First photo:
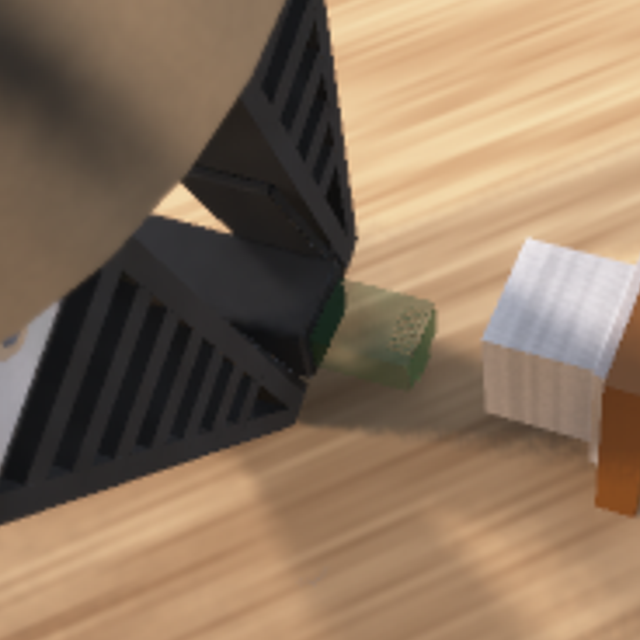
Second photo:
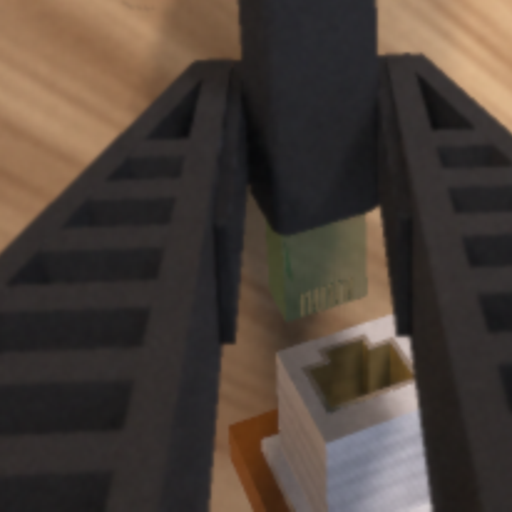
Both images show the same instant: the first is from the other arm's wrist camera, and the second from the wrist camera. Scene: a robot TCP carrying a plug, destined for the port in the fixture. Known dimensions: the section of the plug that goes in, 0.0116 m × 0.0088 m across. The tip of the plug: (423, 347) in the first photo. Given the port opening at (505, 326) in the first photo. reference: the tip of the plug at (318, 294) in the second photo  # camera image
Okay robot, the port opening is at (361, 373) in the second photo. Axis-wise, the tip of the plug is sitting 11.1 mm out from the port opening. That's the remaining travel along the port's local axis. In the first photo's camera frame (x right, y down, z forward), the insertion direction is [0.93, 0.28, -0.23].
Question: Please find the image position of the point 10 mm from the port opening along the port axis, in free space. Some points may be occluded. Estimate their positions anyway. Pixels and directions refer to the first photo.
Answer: (439, 308)

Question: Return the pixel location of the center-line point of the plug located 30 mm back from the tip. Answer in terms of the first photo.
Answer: (232, 295)

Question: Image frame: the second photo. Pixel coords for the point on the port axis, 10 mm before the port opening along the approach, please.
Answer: (361, 311)

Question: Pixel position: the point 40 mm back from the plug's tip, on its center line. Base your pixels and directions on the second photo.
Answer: (307, 25)

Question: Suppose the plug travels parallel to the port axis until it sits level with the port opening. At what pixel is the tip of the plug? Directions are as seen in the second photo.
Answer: (319, 363)

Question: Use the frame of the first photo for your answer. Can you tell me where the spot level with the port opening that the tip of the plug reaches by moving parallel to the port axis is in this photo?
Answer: (496, 368)

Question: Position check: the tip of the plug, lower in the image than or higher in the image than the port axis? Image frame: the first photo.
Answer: Lower

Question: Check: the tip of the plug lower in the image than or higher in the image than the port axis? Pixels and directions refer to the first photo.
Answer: Lower

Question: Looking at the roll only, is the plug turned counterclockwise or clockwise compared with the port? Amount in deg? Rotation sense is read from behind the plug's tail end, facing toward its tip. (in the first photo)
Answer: Clockwise, 1.1°

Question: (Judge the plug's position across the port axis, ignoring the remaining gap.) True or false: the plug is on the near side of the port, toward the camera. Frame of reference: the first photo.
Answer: False

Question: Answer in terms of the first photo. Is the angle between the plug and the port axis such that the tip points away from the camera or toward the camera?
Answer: Away
